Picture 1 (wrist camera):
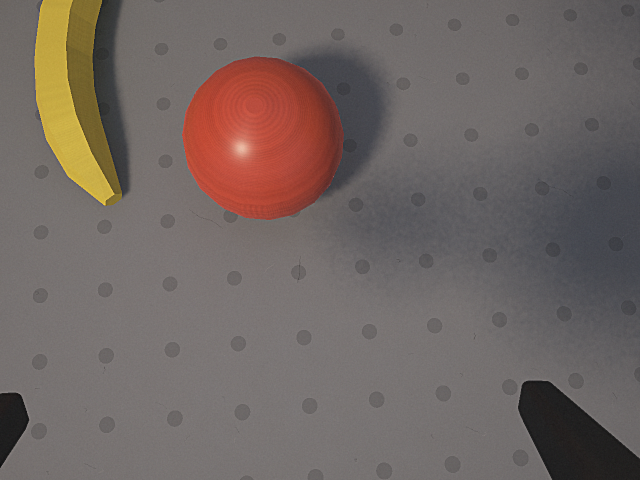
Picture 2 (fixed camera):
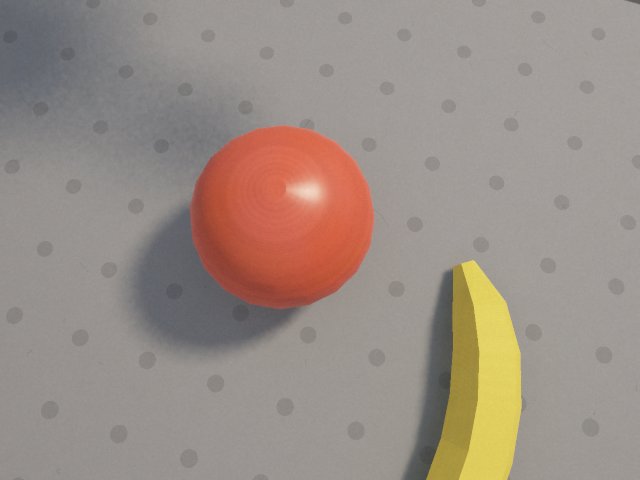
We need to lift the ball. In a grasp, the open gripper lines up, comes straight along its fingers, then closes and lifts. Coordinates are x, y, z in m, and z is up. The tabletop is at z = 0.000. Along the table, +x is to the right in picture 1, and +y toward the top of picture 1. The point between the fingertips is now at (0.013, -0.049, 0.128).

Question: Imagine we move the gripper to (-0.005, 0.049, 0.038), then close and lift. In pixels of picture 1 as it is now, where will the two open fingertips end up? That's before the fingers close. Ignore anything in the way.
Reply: (128, 129) and (375, 123)

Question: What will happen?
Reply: It's held firmly, and lifts cleanly.

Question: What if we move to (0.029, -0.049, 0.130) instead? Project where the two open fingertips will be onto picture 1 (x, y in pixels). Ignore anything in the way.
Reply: (99, 409) and (601, 397)

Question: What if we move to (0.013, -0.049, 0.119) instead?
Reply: (47, 402) and (504, 392)
